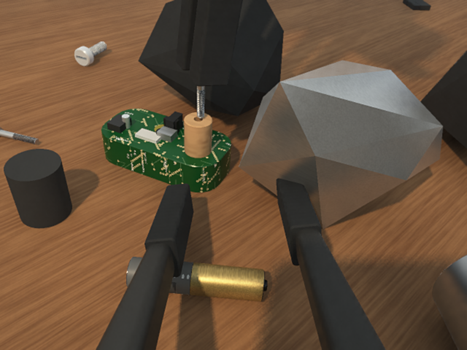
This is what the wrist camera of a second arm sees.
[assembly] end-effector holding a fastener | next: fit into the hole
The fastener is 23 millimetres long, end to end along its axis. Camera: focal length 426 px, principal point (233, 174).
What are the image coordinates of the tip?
(200, 116)
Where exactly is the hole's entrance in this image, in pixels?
(198, 119)
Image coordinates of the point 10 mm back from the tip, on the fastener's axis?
(200, 93)
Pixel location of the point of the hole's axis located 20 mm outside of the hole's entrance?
(198, 73)
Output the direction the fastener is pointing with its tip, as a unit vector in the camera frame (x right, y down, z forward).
[-0.06, 0.79, 0.61]
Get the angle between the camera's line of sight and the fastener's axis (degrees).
60
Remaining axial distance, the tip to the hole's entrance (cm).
0.1 cm
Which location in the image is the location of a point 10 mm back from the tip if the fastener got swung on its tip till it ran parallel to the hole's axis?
(201, 93)
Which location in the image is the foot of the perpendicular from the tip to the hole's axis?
(198, 116)
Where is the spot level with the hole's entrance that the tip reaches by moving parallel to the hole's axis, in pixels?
(200, 118)
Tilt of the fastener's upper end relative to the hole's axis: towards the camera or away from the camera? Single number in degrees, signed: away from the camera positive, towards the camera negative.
1
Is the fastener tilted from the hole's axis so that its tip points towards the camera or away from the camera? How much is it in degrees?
1 degree towards
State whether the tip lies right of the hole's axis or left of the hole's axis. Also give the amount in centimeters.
0.1 cm right
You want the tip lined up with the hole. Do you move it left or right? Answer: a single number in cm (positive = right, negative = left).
-0.1
